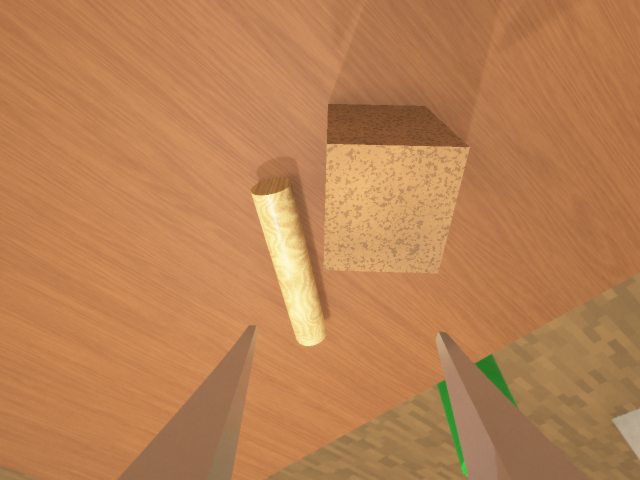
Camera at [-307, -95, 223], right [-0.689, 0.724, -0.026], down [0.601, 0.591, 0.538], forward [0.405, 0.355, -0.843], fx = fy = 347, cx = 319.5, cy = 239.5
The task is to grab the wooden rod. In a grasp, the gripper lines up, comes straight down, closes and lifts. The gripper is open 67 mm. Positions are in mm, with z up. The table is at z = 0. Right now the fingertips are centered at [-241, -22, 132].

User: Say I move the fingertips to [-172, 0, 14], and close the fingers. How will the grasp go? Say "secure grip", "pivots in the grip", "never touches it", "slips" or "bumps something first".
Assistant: secure grip
